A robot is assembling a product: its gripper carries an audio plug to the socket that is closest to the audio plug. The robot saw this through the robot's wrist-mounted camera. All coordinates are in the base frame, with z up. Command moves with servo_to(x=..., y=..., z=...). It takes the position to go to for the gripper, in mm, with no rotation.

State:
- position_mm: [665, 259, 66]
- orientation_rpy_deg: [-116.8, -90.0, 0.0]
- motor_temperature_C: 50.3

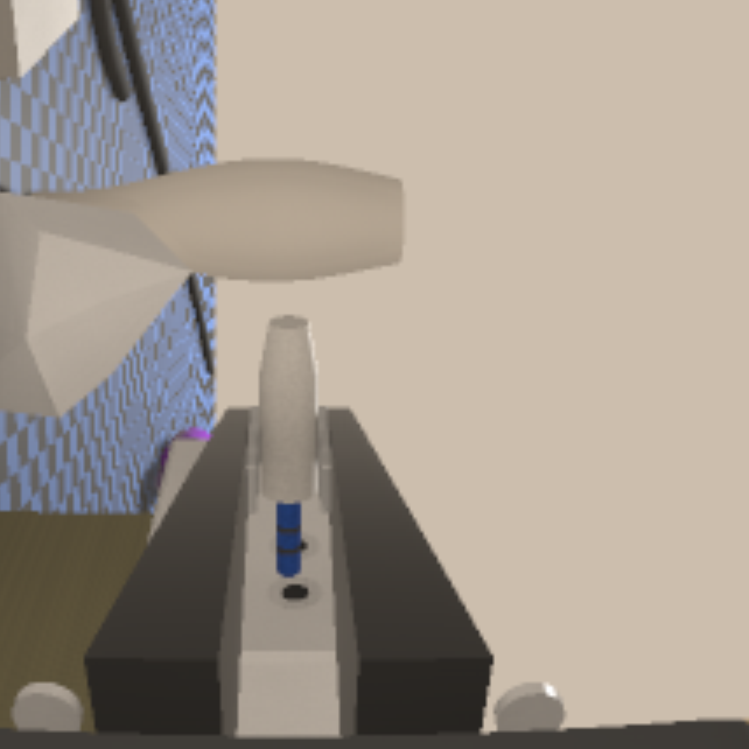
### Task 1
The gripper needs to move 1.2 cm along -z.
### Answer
servo_to(x=665, y=259, z=54)
